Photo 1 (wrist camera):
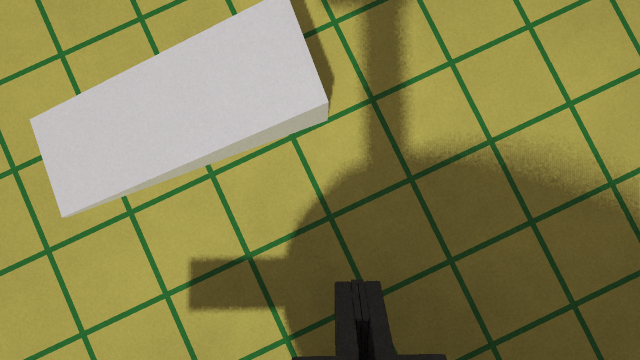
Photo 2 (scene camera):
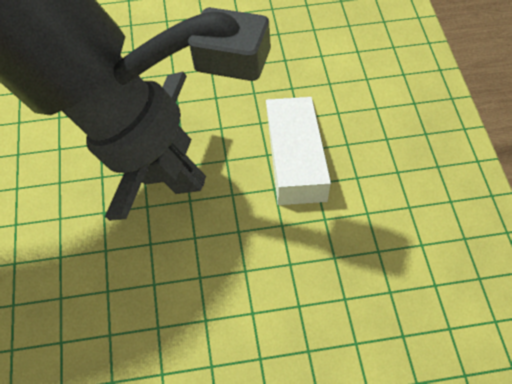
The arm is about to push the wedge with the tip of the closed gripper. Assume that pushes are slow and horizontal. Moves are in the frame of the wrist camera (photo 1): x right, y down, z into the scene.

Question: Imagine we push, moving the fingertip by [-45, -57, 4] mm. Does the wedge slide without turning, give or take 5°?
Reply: Yes
